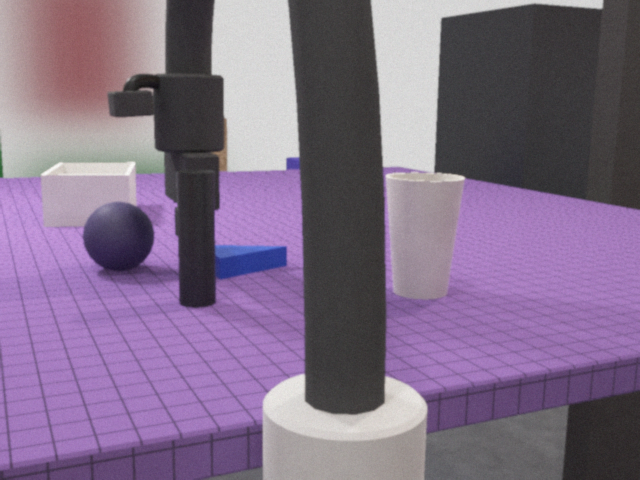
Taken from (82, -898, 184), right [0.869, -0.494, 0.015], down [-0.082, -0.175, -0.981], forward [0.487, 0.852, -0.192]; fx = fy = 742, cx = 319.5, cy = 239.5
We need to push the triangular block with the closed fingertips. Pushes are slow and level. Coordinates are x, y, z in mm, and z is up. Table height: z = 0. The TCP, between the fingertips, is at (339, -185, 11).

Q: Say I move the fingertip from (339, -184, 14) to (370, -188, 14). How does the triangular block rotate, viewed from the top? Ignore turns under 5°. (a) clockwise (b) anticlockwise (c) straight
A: c
